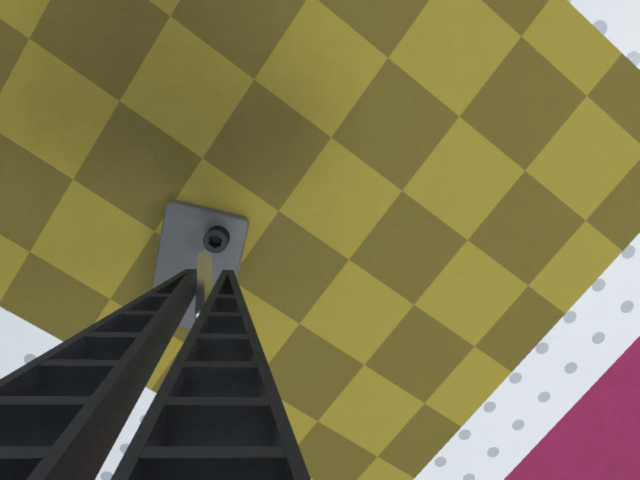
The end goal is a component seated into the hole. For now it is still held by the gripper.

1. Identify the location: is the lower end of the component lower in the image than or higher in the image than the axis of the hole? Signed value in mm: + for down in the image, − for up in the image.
-1

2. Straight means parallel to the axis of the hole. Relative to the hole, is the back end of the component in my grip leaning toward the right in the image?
Yes

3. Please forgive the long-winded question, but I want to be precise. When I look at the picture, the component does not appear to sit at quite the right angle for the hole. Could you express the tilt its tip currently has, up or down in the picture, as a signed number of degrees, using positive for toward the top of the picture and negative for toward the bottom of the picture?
+4°

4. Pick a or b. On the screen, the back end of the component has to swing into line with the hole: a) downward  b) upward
b

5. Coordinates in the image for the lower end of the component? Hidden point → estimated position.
(204, 256)

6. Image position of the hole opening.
(215, 241)

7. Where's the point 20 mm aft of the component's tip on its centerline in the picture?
(204, 272)

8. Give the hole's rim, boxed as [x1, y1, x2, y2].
[208, 235, 221, 248]

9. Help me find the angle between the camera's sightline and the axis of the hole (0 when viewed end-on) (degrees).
19

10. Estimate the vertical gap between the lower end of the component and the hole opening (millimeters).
29

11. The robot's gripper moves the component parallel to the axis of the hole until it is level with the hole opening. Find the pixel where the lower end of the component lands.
(215, 240)

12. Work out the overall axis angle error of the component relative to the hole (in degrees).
12
